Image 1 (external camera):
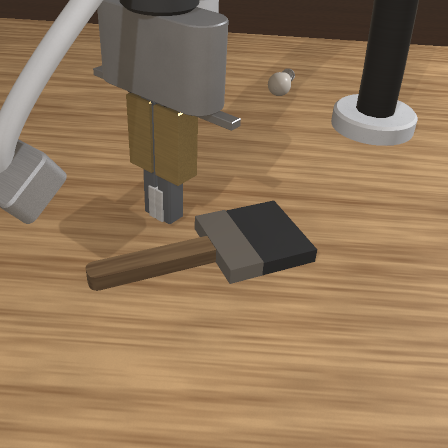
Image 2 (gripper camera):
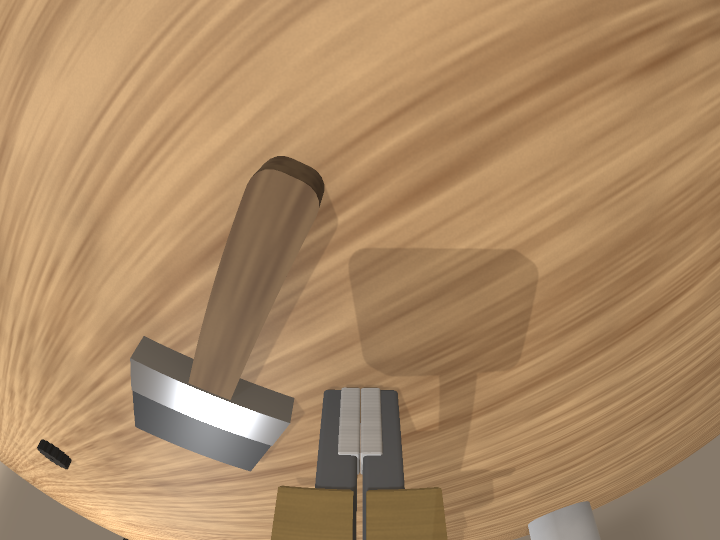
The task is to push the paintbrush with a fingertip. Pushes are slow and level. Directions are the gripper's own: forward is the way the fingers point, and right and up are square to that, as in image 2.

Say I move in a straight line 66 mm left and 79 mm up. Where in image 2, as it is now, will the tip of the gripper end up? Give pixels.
[141, 226]

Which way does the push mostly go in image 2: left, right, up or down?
left

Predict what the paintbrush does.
It slides, and turns counterclockwise by about 35° (seen from above).

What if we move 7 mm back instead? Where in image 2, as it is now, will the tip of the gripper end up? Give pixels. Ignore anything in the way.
[360, 416]

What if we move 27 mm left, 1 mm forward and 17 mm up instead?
[288, 369]

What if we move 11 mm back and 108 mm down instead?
[359, 505]

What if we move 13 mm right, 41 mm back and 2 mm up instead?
[399, 496]

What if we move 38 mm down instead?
[360, 443]
